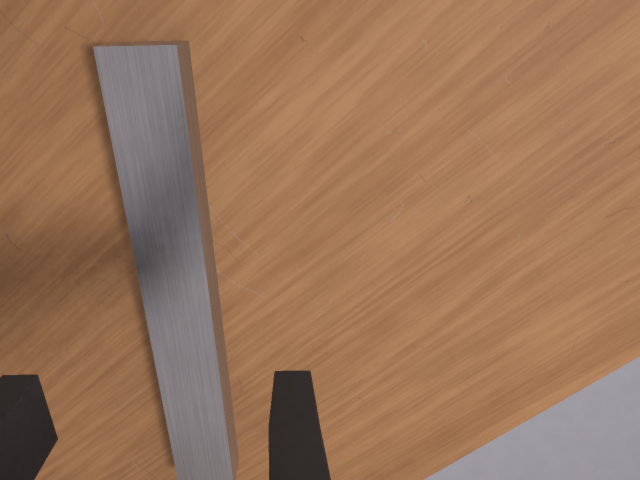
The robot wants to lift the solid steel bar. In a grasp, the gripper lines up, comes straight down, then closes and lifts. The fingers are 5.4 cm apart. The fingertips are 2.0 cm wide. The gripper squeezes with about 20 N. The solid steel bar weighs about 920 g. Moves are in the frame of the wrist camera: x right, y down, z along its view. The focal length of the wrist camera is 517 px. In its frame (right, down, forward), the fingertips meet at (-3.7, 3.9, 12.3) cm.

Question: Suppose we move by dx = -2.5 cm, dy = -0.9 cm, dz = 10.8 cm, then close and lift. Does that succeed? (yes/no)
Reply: yes

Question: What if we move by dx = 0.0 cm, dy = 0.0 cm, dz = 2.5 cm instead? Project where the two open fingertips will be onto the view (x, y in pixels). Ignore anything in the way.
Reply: (94, 380) and (283, 377)
